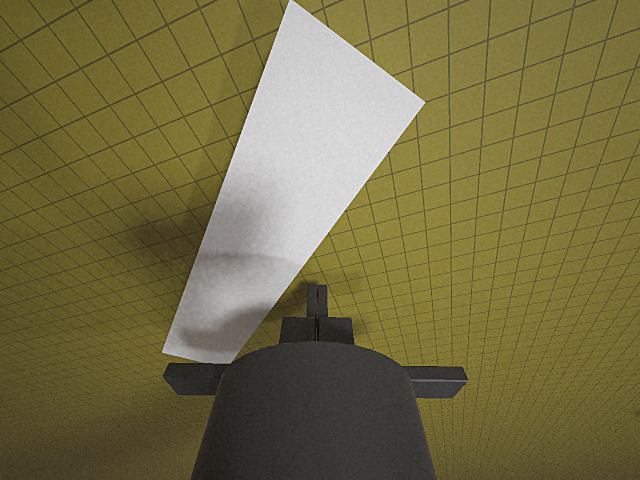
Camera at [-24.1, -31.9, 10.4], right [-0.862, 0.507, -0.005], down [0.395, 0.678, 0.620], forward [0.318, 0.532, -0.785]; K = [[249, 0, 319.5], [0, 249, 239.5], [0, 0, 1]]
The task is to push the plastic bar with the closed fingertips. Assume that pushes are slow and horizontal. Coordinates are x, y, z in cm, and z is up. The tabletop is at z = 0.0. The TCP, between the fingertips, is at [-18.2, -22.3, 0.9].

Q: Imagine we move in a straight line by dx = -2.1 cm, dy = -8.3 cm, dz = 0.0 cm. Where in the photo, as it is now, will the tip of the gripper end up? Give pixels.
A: [251, 149]

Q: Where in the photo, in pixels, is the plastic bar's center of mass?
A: [247, 260]

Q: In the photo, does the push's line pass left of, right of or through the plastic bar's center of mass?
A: Right of it

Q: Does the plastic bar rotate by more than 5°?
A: Yes.
